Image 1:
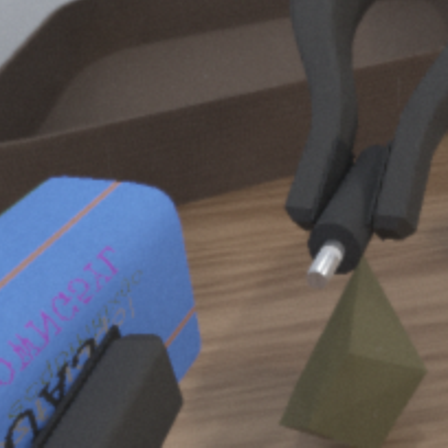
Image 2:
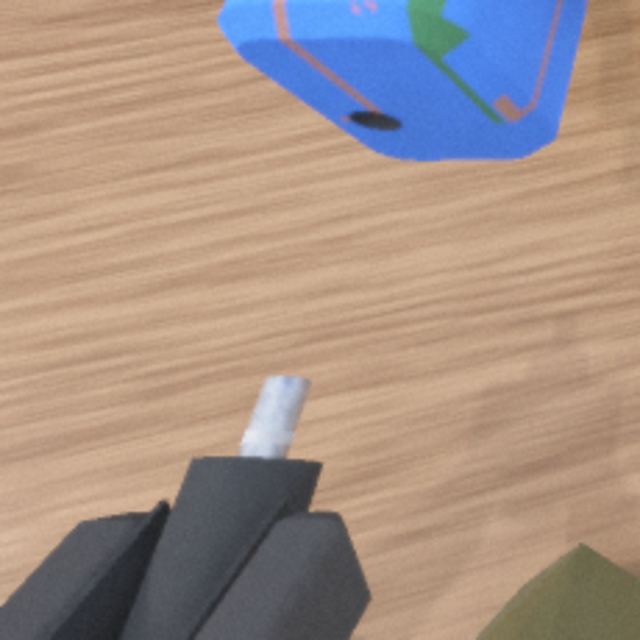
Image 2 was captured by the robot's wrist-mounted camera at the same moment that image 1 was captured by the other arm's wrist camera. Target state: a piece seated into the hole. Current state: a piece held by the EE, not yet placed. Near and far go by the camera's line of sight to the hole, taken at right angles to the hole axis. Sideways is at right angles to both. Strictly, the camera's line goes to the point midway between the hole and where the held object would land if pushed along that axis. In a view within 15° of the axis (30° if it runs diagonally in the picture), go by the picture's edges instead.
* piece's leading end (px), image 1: (316,280)
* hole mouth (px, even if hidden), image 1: (160,283)
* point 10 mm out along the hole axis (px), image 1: (204,232)
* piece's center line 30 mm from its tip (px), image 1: (378,171)
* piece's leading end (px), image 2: (289,379)
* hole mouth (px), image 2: (375,121)
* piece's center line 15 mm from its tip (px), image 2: (225,558)
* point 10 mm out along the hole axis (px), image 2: (338,223)
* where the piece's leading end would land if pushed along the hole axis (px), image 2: (358,186)
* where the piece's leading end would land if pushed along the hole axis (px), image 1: (253,389)
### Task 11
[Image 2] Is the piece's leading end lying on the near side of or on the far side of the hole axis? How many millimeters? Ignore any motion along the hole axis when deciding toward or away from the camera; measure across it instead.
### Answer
far side, 21.4 mm
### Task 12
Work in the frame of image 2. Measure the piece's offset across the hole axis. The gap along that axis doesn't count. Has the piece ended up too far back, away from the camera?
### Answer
Yes
